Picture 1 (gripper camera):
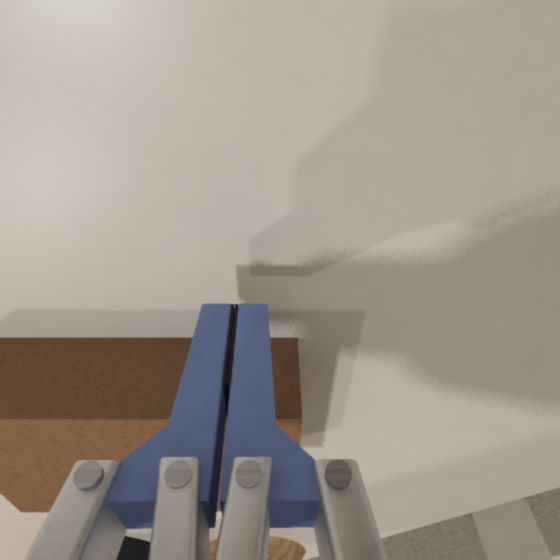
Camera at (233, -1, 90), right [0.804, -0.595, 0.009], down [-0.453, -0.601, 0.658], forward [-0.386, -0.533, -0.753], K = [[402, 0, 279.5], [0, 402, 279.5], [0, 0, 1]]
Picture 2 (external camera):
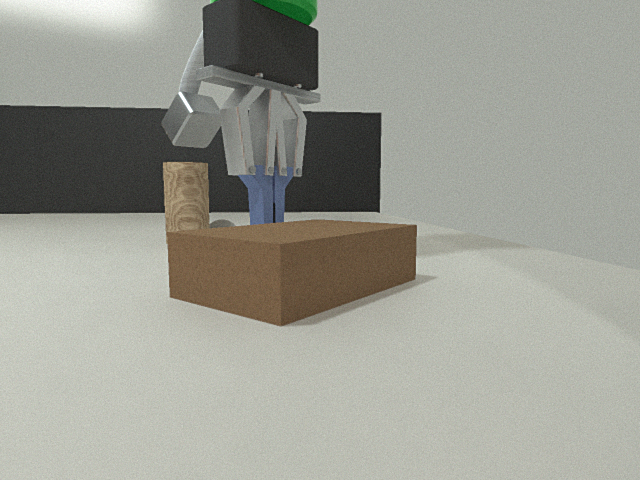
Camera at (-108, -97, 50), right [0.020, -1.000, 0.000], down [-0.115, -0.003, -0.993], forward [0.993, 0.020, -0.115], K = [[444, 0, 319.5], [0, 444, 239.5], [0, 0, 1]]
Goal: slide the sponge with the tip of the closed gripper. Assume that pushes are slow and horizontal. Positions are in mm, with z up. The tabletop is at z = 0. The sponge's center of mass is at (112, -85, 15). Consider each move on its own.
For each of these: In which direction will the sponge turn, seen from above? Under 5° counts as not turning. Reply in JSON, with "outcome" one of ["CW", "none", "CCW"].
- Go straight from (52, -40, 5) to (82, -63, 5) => {"outcome": "none"}
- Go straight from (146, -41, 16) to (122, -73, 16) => {"outcome": "none"}
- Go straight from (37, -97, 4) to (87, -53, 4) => {"outcome": "CW"}
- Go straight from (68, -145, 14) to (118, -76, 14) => {"outcome": "none"}
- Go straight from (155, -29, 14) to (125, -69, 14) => {"outcome": "none"}
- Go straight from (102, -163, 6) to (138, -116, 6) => {"outcome": "CCW"}
